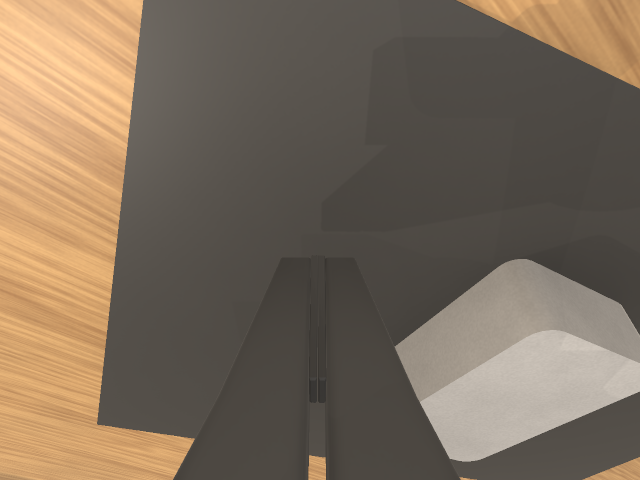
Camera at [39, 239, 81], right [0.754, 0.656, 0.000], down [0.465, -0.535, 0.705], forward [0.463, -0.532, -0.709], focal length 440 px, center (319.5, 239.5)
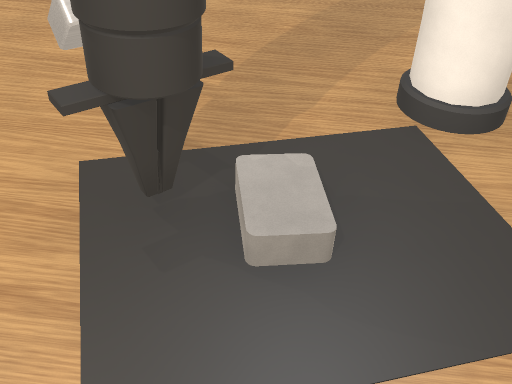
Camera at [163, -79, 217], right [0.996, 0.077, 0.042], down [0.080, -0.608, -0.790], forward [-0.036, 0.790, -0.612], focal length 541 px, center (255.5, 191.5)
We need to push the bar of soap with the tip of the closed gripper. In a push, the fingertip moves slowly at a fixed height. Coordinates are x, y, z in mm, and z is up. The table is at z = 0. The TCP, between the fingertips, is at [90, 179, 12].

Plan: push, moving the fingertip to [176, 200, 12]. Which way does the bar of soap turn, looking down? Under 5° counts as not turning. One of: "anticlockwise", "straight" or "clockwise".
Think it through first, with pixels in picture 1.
The push goes from [318, 268] to [576, 358].
In picture 1, it goes mostly right.
The center of mass is at [489, 376].
The push's line passes above the center of mass.
Pushing right, above the center of mass, turns it clockwise.
Answer: clockwise
